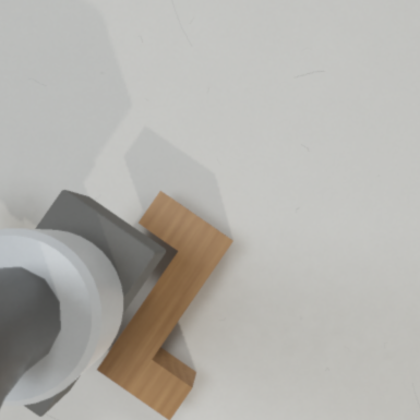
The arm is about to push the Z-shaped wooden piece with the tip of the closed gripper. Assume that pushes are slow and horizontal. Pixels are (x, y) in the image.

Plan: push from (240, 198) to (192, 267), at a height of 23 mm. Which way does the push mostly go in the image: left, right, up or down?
down

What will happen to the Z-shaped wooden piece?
It slides along with almost no turn.
